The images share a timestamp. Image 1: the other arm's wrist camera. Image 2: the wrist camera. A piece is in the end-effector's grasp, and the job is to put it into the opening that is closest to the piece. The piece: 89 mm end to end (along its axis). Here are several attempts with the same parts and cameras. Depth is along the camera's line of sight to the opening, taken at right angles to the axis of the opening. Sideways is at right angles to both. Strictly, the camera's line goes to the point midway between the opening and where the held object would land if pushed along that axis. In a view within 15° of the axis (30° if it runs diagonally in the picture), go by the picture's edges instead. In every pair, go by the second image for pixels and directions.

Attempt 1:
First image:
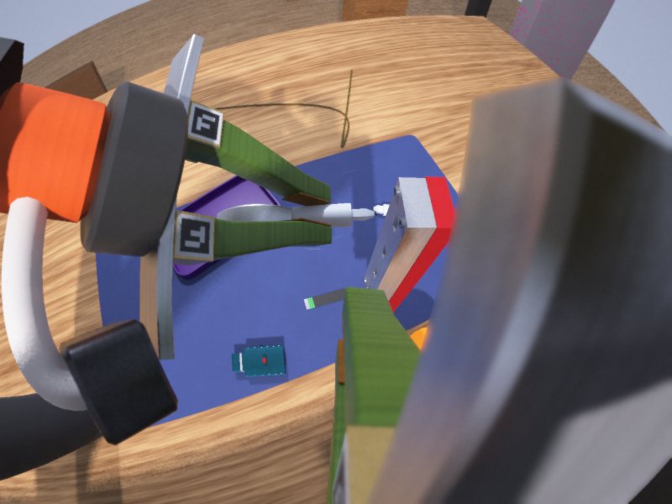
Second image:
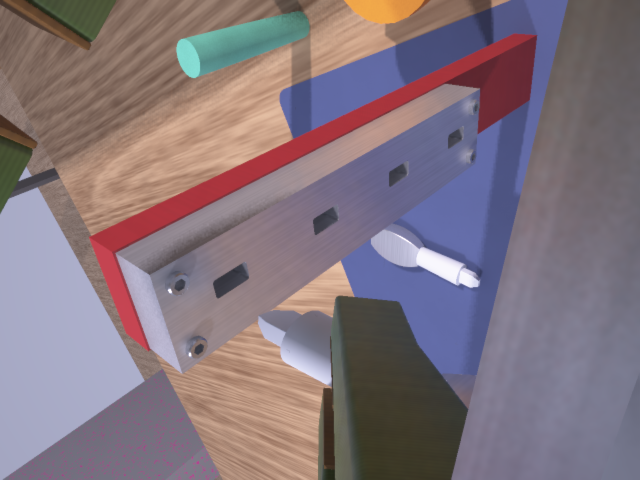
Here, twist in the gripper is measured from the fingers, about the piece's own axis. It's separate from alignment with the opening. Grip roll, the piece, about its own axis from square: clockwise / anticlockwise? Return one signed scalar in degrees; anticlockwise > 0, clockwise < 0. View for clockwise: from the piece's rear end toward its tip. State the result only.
-2
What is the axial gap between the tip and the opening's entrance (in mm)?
12 mm

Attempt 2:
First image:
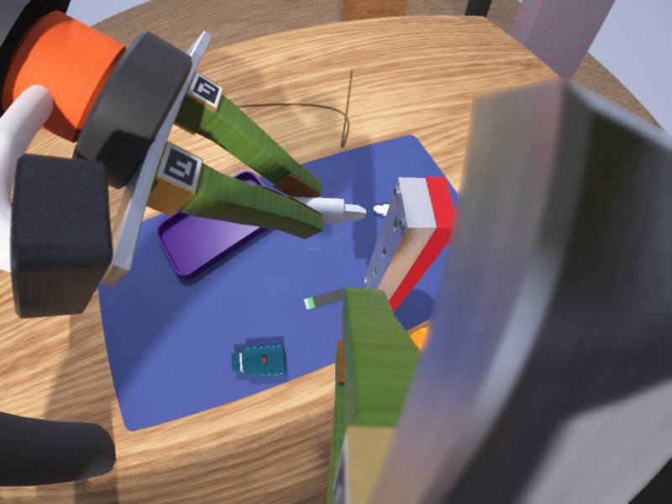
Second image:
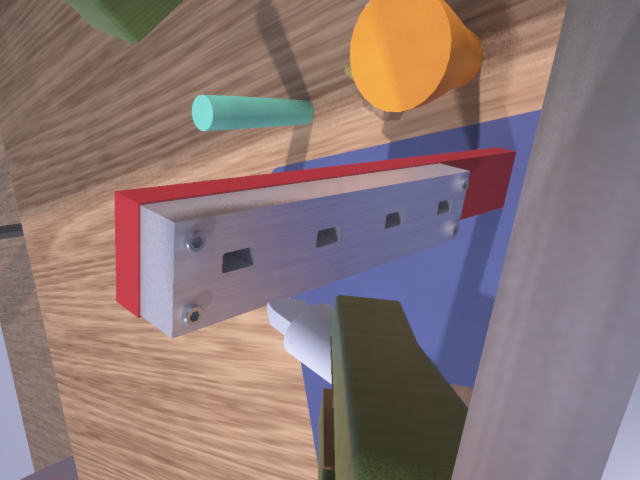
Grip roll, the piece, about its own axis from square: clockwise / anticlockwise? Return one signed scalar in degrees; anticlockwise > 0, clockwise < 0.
0
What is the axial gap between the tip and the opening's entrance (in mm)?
17 mm

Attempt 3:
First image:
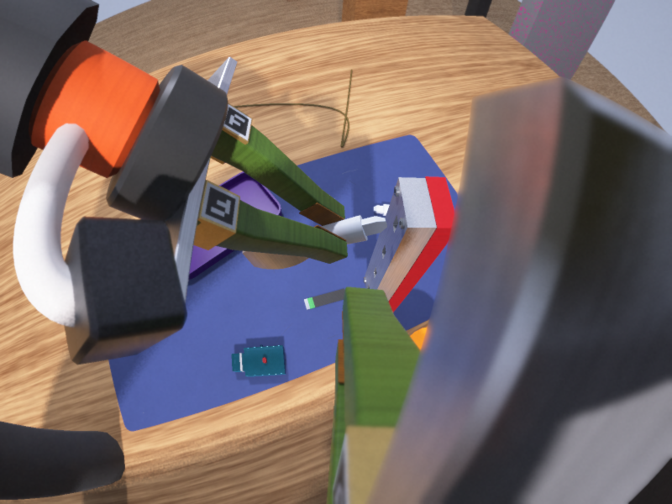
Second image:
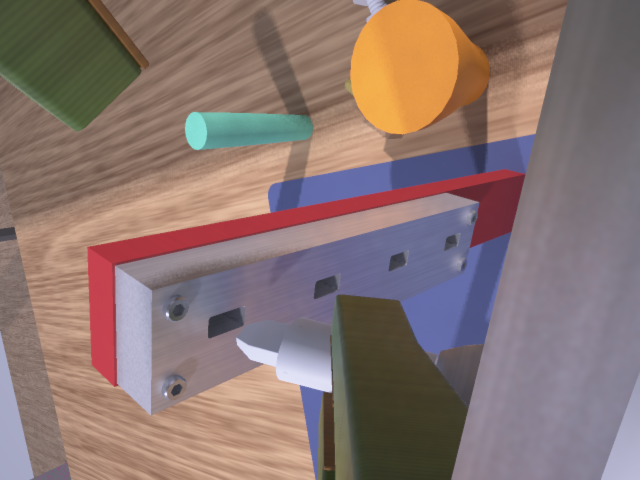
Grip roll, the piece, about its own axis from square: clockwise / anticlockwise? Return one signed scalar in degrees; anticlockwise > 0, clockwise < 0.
13
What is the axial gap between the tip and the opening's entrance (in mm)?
5 mm
